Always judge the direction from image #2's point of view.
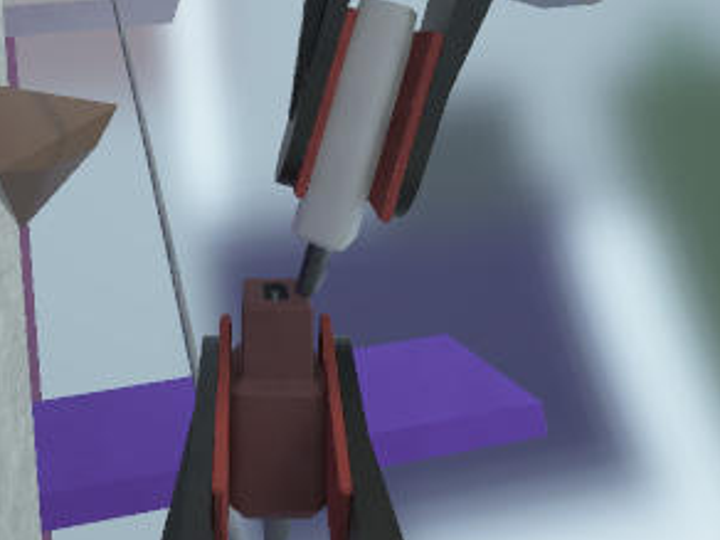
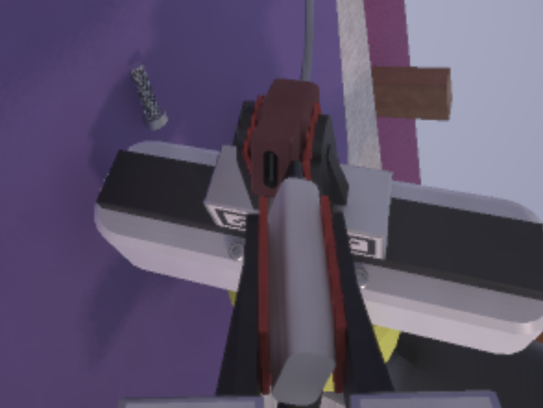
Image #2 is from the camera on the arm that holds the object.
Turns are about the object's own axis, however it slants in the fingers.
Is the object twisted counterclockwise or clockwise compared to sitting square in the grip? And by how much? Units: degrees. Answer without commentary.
Clockwise, 17.7 degrees
